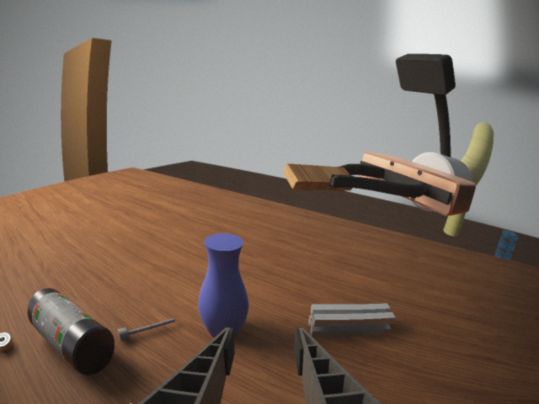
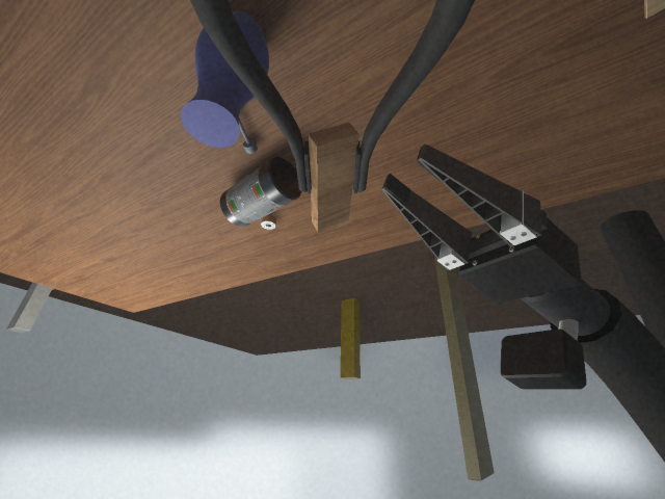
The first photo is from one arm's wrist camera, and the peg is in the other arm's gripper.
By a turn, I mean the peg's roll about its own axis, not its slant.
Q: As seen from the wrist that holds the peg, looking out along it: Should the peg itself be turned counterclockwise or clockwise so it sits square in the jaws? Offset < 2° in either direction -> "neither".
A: clockwise

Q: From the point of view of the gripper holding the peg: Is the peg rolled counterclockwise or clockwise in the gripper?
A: counterclockwise

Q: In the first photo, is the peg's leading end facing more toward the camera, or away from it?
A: toward

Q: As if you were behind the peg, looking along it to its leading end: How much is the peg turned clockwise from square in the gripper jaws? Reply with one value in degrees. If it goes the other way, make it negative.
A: -26
